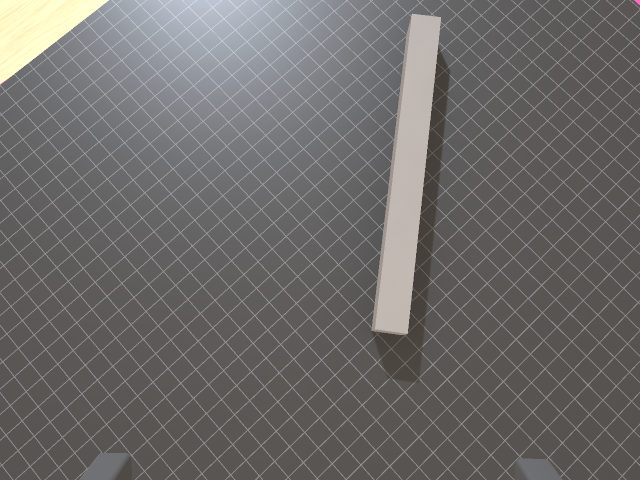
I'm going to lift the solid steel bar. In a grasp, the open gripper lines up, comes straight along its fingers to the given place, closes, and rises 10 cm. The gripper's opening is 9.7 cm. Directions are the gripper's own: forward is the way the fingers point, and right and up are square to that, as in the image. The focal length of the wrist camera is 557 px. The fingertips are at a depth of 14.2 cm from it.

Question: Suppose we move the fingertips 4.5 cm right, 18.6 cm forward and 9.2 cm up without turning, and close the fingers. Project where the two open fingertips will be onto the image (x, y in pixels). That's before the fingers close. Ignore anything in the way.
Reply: [319, 136] and [493, 138]

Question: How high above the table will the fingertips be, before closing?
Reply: 1.3 cm

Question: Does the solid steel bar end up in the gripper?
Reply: Yes

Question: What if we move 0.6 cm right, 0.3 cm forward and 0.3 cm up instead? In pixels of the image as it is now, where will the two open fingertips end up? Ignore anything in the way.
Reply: [158, 458] and [534, 463]

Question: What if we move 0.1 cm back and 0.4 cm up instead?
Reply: [130, 461] and [515, 467]

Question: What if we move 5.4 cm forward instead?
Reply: [185, 388] and [462, 391]

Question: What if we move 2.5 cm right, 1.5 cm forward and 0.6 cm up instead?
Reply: [238, 425] and [586, 429]
